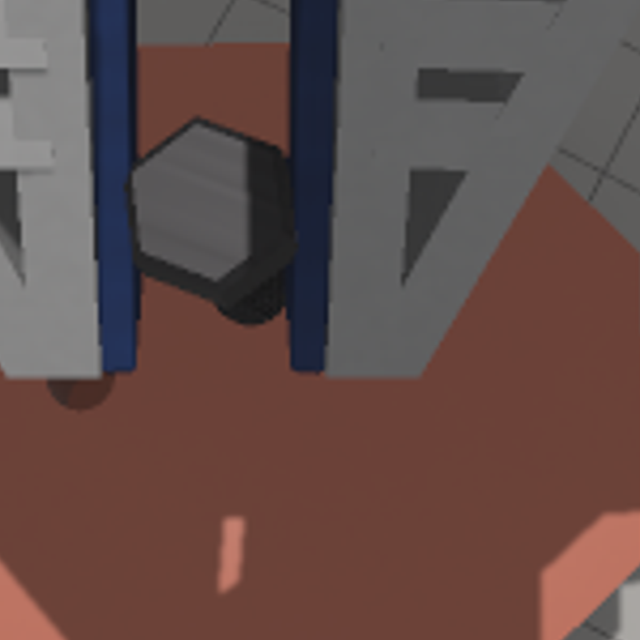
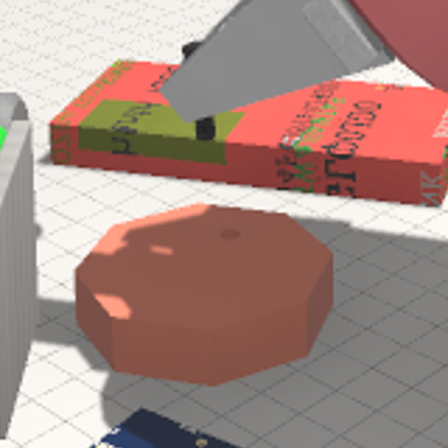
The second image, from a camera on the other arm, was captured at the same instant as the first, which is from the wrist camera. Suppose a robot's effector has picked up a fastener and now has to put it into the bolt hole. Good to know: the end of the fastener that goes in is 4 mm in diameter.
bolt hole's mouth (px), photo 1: (80, 377)
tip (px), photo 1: (251, 287)
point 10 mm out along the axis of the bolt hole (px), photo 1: (58, 348)
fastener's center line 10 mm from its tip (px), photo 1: (230, 246)
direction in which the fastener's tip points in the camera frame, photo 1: [0.11, -0.09, 0.99]
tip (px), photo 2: (205, 137)
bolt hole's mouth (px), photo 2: (229, 234)
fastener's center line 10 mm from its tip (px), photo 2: (203, 88)
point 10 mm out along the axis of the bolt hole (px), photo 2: (228, 189)
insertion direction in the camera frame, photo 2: [0.02, 0.97, 0.24]
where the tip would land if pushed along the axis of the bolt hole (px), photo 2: (210, 261)
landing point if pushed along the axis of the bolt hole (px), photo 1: (264, 379)
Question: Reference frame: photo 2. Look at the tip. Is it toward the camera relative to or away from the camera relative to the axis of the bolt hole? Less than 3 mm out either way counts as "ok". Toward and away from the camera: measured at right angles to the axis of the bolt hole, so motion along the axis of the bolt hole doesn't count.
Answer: toward
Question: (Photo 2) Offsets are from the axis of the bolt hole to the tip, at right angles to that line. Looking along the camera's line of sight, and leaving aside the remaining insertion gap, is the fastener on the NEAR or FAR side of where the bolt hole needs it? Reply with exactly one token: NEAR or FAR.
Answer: NEAR
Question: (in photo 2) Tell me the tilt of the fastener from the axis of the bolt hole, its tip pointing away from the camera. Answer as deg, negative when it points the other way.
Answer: -4
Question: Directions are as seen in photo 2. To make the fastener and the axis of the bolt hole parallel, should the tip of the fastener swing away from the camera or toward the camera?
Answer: away
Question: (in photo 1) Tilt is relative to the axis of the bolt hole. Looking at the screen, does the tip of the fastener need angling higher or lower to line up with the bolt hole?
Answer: Lower
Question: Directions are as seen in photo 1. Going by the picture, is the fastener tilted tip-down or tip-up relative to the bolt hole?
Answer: tip-up
